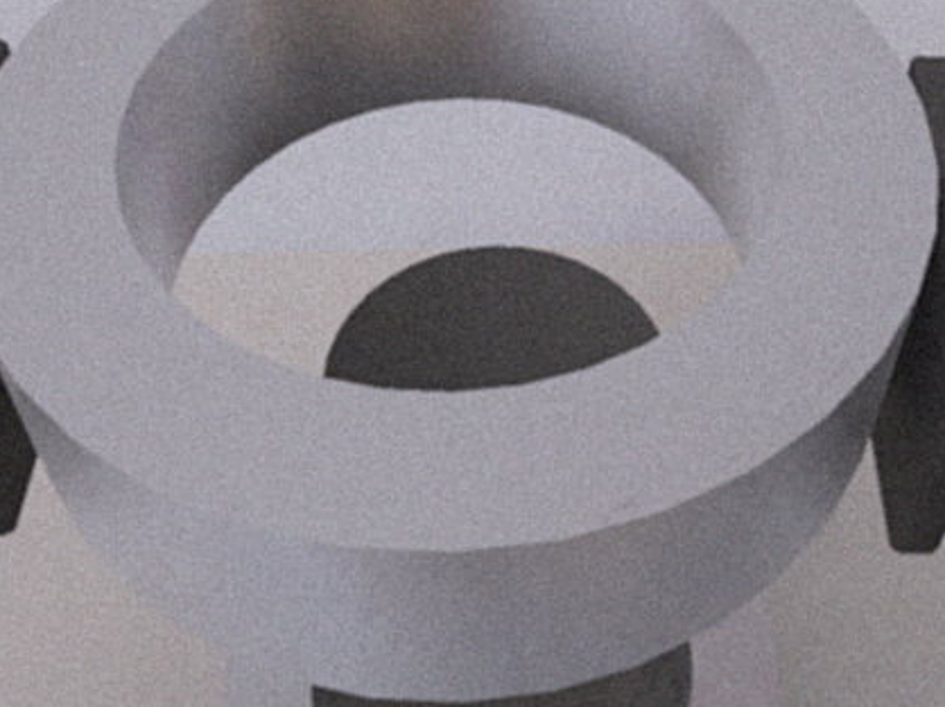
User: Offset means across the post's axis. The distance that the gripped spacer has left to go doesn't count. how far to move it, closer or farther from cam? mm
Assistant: farther, 2.5 mm
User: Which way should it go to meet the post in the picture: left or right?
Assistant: Right
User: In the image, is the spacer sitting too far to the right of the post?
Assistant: No
